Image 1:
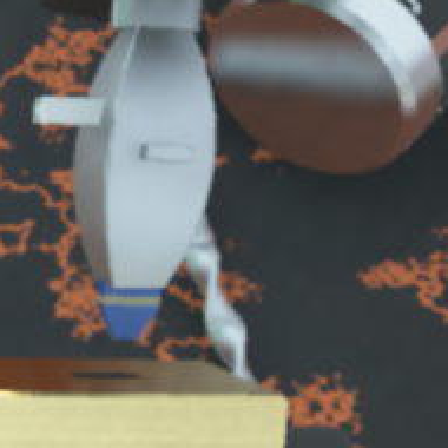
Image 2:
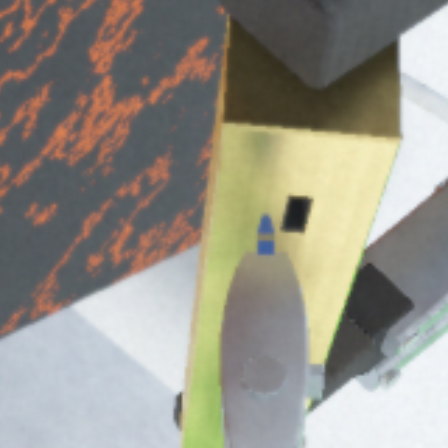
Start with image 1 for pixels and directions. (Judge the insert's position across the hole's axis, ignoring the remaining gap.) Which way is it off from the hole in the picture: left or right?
Right
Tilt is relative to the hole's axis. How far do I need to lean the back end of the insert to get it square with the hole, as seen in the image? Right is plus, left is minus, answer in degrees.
-2°
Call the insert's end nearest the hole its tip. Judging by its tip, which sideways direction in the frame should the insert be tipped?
Right
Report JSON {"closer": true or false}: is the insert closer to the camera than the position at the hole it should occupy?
{"closer": false}
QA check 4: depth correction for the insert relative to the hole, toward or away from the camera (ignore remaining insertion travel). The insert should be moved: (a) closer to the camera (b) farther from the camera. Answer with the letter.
a
